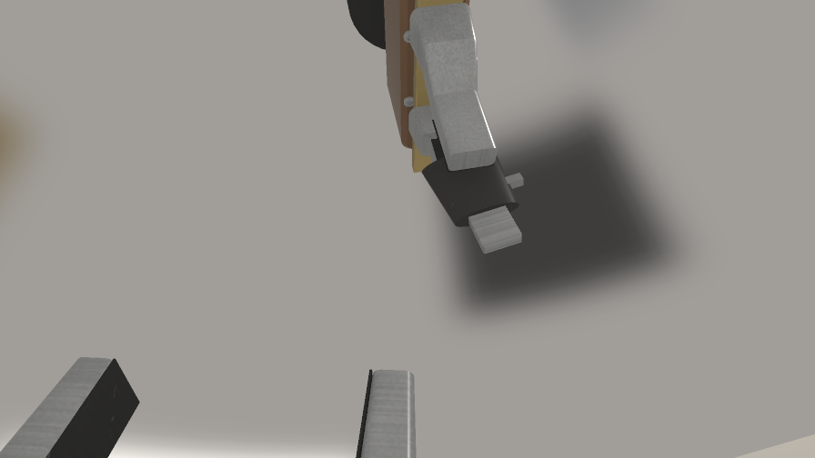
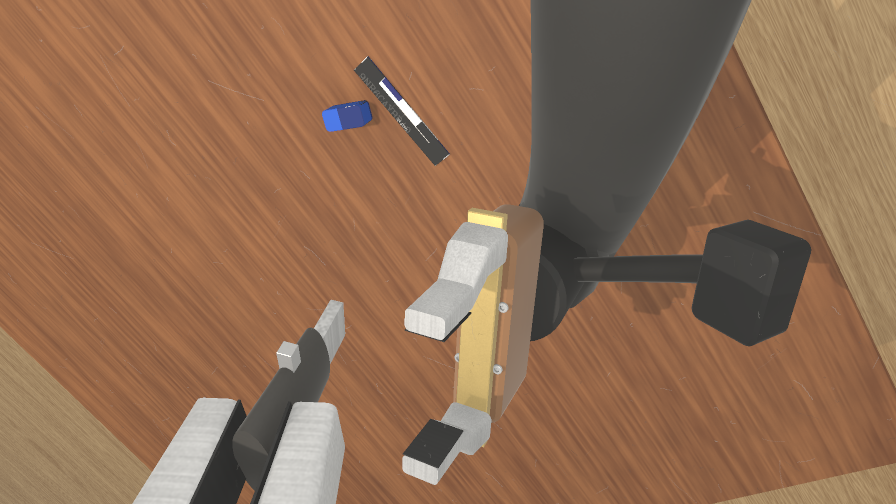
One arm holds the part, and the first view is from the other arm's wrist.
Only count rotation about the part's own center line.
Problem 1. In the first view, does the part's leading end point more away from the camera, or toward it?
toward

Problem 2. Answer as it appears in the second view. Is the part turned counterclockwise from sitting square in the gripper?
no
